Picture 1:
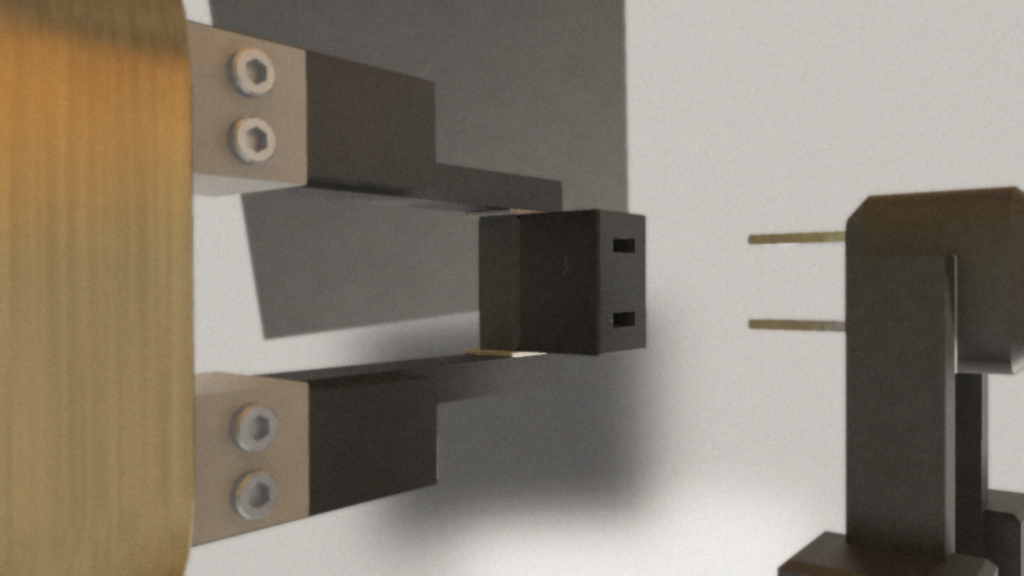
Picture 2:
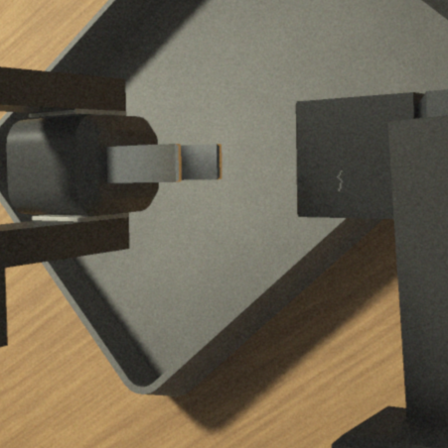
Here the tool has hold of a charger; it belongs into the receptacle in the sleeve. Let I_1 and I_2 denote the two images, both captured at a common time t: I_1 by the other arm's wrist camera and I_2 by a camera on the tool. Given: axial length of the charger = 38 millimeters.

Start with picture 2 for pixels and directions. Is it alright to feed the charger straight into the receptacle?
Yes. It's lined up and straight, so slide it straight in.

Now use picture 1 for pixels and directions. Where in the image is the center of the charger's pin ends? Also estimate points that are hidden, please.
(755, 281)

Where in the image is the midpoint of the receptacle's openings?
(624, 282)

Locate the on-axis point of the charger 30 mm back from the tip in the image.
(975, 280)

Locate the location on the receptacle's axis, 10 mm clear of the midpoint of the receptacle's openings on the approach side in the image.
(677, 282)

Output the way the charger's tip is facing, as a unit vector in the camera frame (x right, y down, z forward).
[-0.79, 0.00, 0.61]

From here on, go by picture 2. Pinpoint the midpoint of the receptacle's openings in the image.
(331, 158)

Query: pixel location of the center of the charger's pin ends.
(201, 162)

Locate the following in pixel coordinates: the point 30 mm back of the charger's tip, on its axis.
(69, 165)

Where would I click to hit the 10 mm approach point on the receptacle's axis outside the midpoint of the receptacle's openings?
(271, 160)

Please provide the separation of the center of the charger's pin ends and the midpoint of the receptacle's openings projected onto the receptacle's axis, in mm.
23.1 mm

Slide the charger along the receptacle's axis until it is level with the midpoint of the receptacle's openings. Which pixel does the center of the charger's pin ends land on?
(331, 158)

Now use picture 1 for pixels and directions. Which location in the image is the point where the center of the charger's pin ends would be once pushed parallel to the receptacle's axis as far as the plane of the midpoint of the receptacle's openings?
(624, 282)
